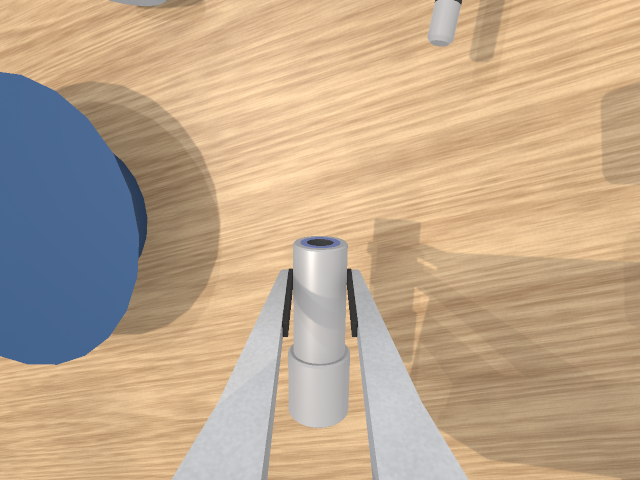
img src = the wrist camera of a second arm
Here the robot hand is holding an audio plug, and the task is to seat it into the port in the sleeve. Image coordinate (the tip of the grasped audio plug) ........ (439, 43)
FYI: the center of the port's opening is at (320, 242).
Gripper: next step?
Swing the audio plug's tail end 9.1° to the left and 7.5° nearer to the camera, pivoting on its leading end. Move the audio plug 27 mm to the left and 12 mm nearer to the camera. Then push it straight in.

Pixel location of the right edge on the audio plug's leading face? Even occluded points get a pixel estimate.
(448, 44)

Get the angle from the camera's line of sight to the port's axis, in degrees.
74.4

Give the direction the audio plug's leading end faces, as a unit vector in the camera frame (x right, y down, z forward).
[-0.18, 0.97, 0.15]

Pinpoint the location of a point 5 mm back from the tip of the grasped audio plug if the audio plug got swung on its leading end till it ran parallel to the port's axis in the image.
(441, 21)

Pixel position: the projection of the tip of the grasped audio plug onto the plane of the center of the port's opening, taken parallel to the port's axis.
(424, 235)
